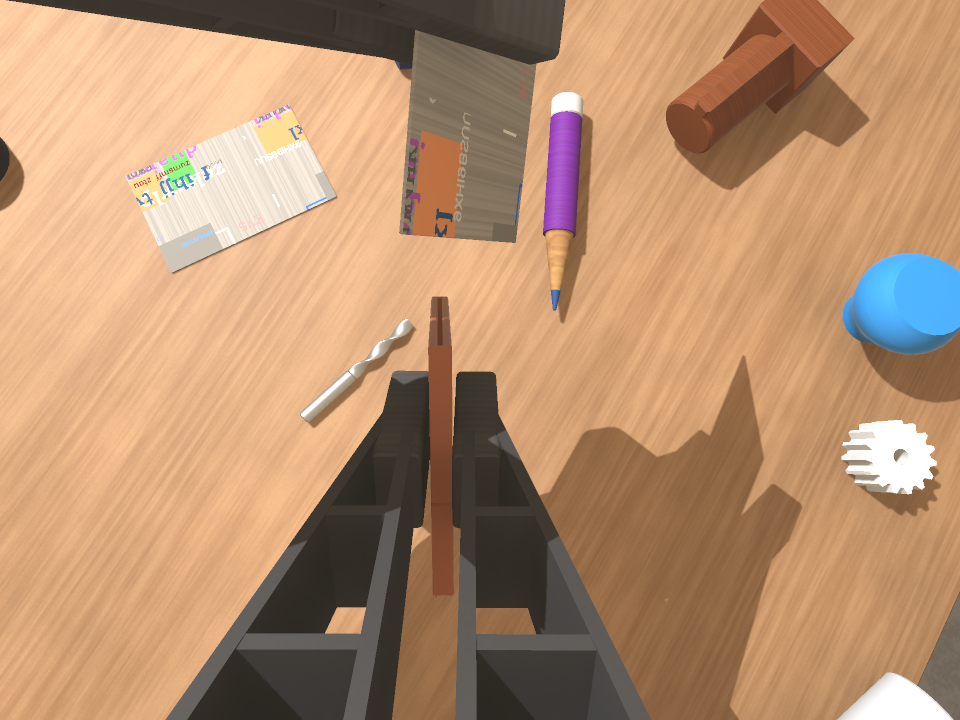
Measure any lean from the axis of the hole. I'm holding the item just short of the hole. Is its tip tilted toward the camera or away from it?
Toward the camera.
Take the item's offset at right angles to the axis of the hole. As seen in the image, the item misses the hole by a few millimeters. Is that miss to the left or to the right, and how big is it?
To the right, 6.6 mm
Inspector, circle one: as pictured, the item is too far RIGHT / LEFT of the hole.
Right
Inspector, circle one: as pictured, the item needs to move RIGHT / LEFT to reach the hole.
Left
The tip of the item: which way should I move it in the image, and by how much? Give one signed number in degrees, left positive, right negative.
-6°
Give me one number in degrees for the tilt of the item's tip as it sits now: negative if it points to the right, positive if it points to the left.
+6°
